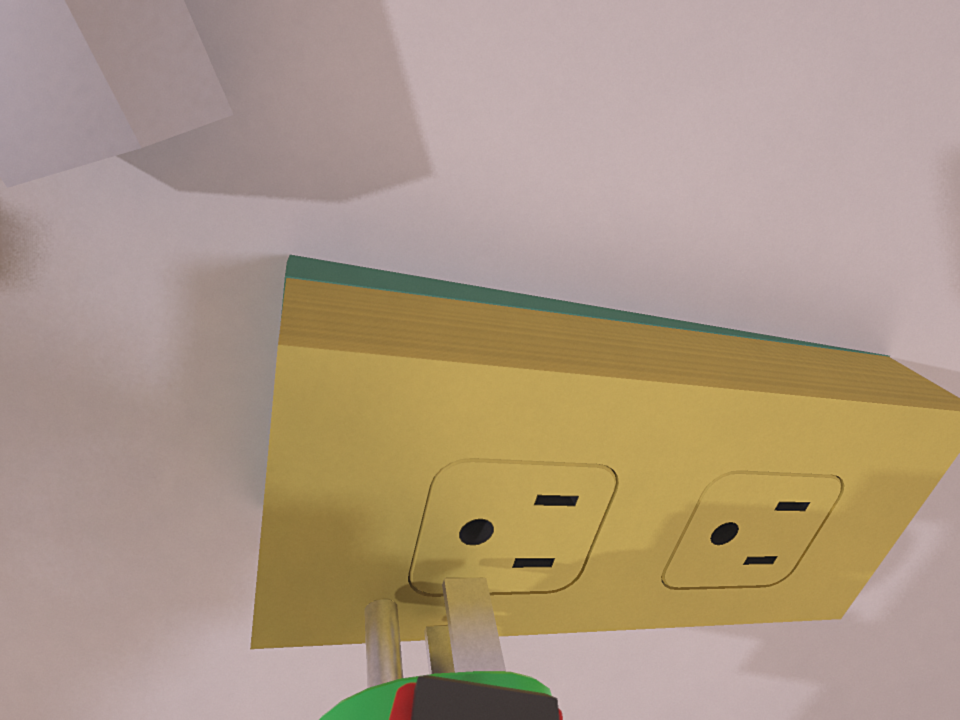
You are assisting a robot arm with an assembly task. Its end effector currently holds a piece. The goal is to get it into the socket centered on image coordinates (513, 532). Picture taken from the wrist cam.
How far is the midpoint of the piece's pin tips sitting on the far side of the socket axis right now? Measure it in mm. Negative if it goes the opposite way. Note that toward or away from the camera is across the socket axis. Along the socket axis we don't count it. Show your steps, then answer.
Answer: Tip at [420, 604], socket at [513, 532]
Gap along the axis ≈ 2.7 mm
Pushed straight in, it lands at [417, 589]
Its miss has a component of 26.3 px further from the camera
Scale that way ≈ 4.55 px/mm
Offset = 26.3 / 4.55 = 5.8 mm
Answer: 5.8
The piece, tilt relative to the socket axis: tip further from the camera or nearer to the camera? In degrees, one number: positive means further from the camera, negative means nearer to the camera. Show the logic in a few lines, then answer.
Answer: Tip at [420, 604]
10 mm back along its center line: [428, 672]
If it were straight, that would be at [431, 665]
The difference has a component of 6.4 px further from the camera
At about 4.51 px/mm, that's 6.4 / 4.51 = 1.4 mm
Its tail end leans asin(1.4 / 10) = 8° that way, so its tip points nearer to the camera
Answer: -8
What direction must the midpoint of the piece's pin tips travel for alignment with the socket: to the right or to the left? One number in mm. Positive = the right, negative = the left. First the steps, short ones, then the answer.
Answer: Tip at [420, 604], socket at [513, 532]
Gap along the axis ≈ 2.7 mm
Pushed straight in, it lands at [417, 589]
Its miss has a component of 107.5 px to the left
Scale that way ≈ 6.65 px/mm
Offset = 107.5 / 6.65 = 16.2 mm
Answer: 16.2
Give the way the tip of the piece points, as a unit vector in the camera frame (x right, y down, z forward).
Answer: [-0.18, -0.61, 0.77]
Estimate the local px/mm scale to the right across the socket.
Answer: 6.6
